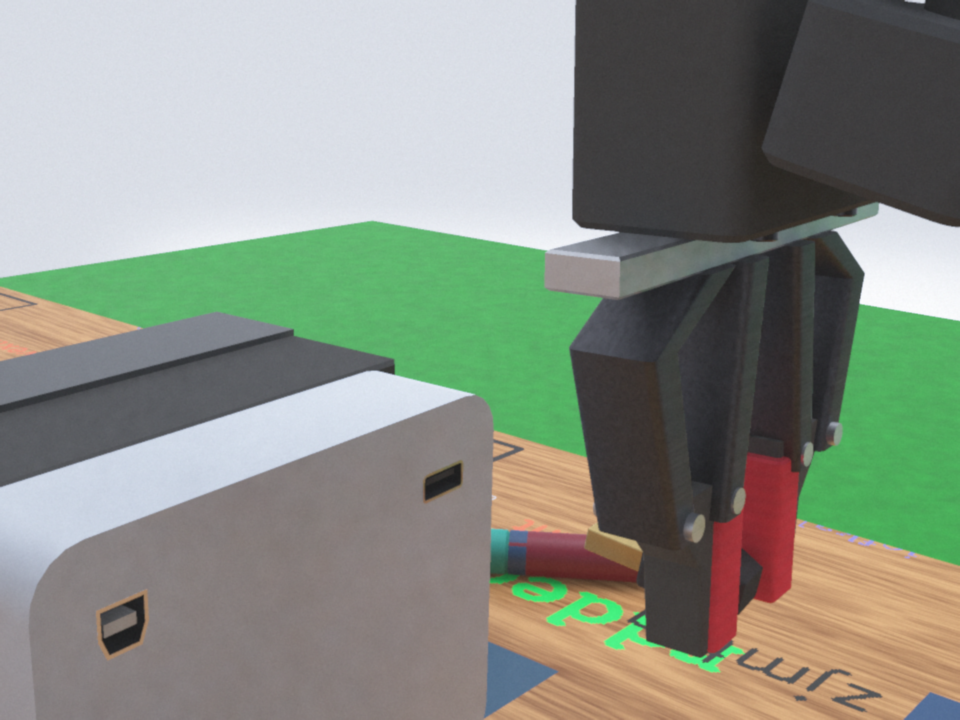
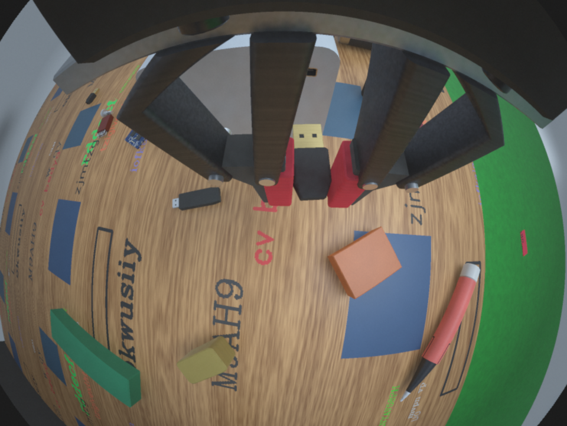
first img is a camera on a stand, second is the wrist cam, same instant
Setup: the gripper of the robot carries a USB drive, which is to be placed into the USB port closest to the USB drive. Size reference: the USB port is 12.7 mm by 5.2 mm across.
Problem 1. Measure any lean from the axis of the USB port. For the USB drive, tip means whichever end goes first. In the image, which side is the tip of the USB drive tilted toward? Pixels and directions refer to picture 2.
Left
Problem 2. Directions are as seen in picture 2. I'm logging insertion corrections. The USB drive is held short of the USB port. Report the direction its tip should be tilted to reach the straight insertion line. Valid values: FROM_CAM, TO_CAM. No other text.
FROM_CAM
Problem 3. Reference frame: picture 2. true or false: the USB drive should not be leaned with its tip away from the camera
false
